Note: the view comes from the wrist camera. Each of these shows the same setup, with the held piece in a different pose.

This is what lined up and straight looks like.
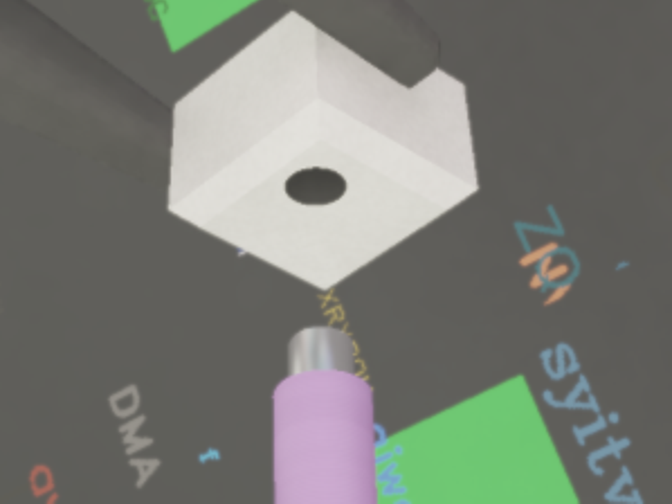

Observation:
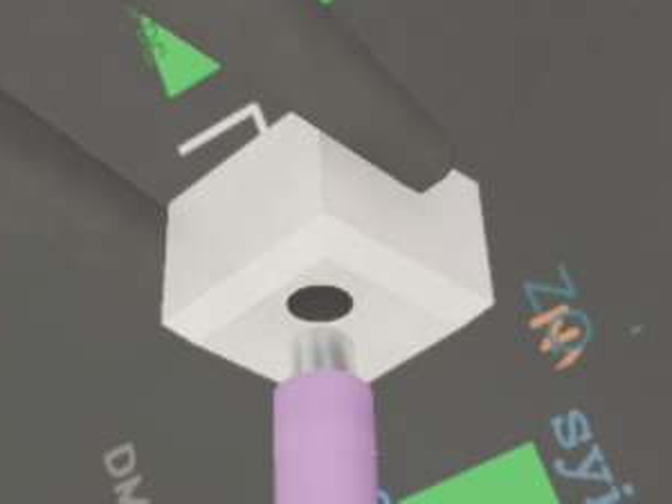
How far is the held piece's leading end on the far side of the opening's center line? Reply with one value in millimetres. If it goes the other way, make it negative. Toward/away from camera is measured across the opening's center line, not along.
0.0

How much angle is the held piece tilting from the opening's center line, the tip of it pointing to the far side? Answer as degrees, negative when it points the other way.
0

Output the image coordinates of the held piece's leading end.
(321, 343)

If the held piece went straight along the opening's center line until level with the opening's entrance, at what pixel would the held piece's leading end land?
(320, 304)

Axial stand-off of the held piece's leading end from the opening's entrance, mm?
4.3 mm

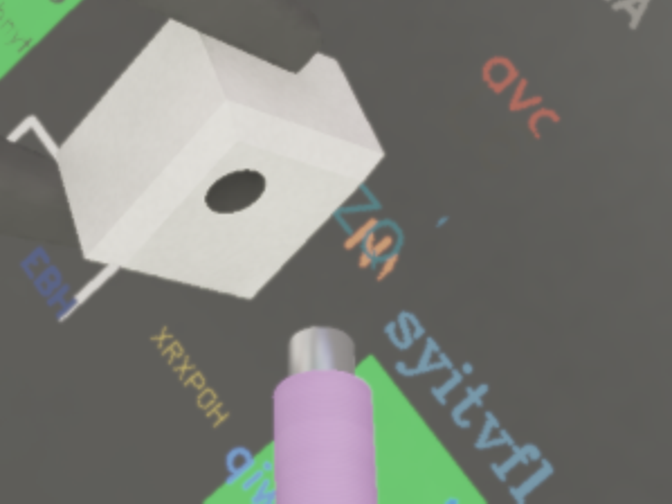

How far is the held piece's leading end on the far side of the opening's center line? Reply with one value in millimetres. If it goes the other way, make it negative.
3.5

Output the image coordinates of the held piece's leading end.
(321, 344)

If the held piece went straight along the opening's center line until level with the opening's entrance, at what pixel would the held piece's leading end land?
(262, 202)

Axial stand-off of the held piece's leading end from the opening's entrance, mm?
17.5 mm

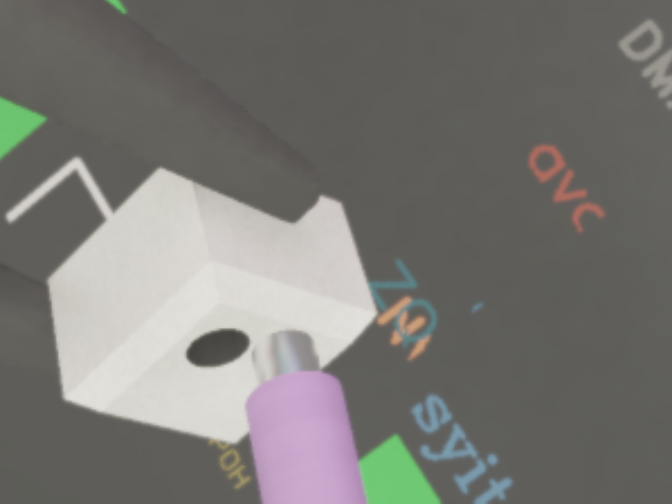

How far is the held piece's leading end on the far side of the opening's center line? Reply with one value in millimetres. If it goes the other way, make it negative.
-6.4

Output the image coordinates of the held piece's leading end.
(283, 348)

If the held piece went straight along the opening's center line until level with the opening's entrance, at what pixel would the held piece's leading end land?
(269, 296)

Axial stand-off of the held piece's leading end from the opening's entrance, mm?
5.8 mm

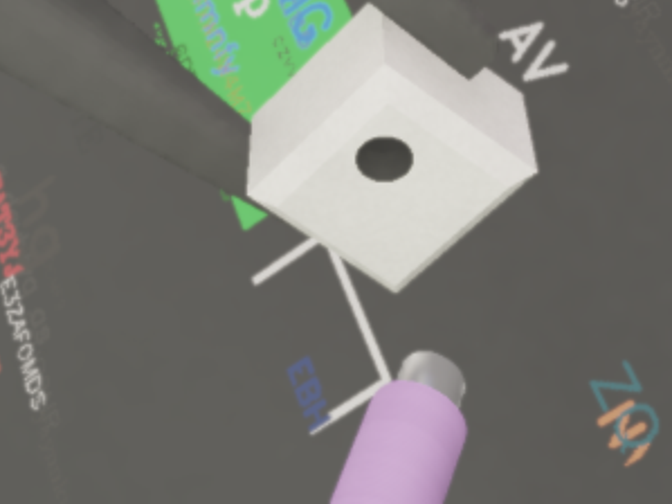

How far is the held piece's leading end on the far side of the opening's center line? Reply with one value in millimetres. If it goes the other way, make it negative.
2.9

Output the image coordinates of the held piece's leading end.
(434, 375)

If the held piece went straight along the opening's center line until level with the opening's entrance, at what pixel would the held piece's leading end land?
(417, 177)

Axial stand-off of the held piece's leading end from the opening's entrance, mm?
28.7 mm
